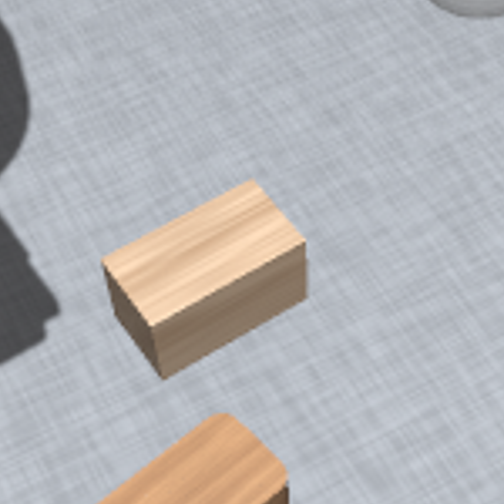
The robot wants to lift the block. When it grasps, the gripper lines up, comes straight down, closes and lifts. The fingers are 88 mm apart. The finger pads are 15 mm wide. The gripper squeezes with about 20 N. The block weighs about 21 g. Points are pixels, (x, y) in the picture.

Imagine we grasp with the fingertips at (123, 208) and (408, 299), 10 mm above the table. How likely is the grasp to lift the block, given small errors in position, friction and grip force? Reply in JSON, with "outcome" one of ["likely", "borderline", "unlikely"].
{"outcome": "likely"}
